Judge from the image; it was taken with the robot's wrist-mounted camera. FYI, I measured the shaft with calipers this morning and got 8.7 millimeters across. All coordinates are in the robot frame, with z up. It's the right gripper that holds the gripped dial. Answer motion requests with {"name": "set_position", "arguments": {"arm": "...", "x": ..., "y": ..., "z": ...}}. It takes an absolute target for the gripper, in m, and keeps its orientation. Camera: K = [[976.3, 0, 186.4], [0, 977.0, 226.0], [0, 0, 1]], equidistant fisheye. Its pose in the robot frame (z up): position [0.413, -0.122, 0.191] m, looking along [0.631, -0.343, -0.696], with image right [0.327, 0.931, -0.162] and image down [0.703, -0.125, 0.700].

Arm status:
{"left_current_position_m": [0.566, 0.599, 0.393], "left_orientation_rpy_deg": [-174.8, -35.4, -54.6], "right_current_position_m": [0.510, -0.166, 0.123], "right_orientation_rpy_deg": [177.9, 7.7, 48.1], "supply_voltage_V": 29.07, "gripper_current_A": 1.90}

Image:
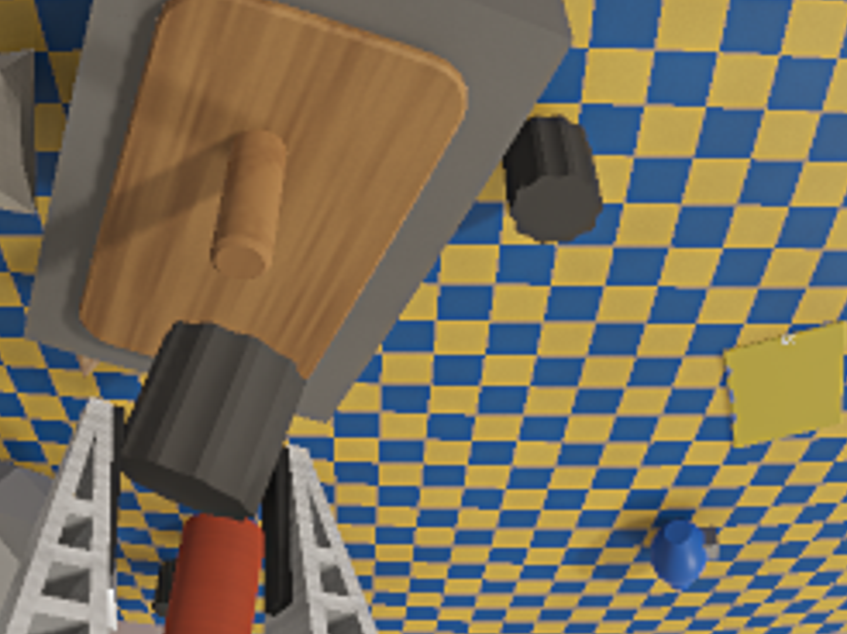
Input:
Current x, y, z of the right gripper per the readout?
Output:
[0.510, -0.166, 0.123]

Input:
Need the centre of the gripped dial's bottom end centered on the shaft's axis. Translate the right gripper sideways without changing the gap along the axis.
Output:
{"name": "set_position", "arguments": {"arm": "right", "x": 0.506, "y": -0.166, "z": 0.123}}

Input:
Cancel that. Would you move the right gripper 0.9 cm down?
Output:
{"name": "set_position", "arguments": {"arm": "right", "x": 0.510, "y": -0.166, "z": 0.114}}

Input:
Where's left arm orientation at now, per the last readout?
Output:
[-174.8, -35.4, -54.6]
